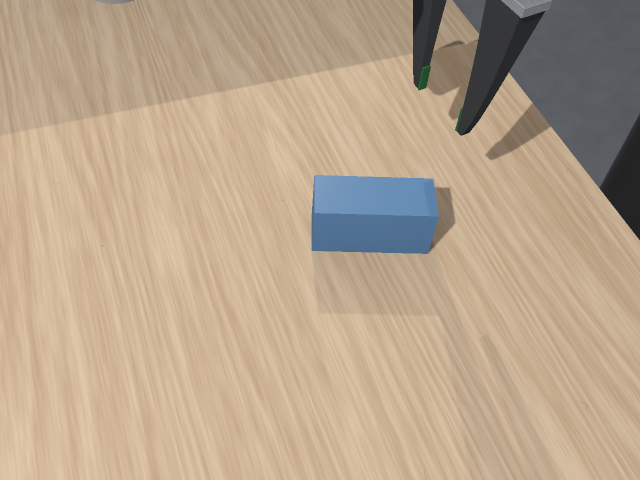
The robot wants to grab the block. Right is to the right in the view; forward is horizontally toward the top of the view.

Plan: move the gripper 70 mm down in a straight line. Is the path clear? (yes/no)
yes
